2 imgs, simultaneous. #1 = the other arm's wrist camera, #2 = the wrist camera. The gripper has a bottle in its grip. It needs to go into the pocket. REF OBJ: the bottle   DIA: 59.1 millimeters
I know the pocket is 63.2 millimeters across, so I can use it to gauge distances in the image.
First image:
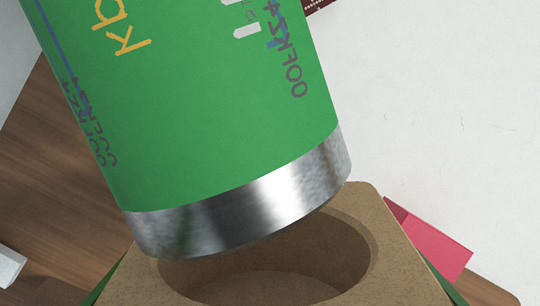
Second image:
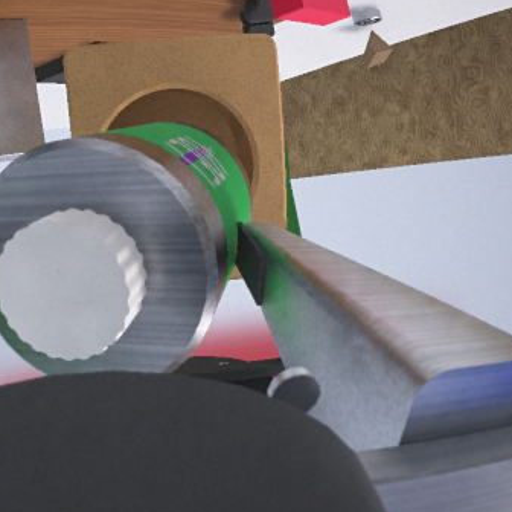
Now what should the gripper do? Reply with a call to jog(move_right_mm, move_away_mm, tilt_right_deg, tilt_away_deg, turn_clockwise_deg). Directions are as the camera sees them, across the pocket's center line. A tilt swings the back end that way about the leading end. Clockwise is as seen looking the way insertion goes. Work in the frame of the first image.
jog(4.6, 9.8, 19, -2, 0)
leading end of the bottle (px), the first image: (246, 200)
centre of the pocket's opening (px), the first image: (263, 240)
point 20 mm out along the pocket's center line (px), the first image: (262, 177)
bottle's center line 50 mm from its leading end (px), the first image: (173, 15)
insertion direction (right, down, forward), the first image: [0.01, 0.96, 0.28]
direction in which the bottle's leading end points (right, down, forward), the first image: [0.34, 0.91, 0.25]
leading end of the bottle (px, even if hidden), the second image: (173, 202)
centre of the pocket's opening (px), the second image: (177, 169)
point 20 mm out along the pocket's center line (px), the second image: (183, 175)
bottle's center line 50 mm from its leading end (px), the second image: (134, 233)
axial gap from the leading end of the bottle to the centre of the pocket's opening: 17.1 mm
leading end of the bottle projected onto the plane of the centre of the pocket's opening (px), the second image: (168, 195)
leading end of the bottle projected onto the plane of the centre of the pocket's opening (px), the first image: (248, 257)

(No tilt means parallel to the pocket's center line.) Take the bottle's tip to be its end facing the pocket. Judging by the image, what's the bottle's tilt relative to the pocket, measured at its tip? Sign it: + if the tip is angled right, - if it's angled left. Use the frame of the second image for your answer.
19°

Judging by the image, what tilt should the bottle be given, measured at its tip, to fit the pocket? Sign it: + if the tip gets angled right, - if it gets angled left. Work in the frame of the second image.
-19°

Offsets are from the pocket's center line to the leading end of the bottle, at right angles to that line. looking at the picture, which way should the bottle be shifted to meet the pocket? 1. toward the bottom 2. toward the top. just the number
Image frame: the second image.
2

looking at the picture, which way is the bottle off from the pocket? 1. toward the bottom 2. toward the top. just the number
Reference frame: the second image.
1

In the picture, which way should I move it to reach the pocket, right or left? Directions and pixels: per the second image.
right
